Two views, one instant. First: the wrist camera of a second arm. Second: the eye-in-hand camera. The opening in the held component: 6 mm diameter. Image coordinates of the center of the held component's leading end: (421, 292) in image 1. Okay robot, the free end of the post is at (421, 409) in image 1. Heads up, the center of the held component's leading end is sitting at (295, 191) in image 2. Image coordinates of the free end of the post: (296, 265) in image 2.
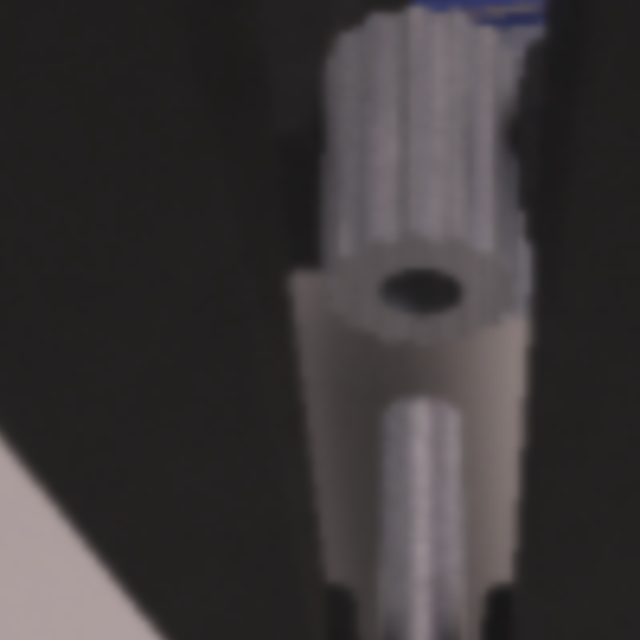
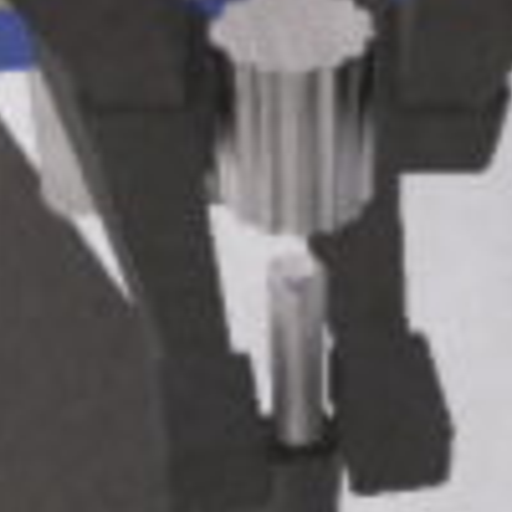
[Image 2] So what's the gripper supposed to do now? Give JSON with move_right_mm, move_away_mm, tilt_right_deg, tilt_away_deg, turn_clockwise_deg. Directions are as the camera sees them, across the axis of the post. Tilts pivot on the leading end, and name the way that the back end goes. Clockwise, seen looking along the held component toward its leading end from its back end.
{"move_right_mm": 0.0, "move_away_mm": 0.0, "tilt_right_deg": 0, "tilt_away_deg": 0, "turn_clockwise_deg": 0}
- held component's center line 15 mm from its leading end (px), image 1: (422, 103)
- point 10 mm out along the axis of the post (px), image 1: (421, 279)
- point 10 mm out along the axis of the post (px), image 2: (295, 182)
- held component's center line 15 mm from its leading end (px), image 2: (293, 53)
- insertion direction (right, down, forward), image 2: [0.01, 0.73, 0.68]
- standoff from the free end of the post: 9.0 mm
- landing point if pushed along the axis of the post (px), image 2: (296, 265)
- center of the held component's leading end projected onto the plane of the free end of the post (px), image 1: (421, 409)
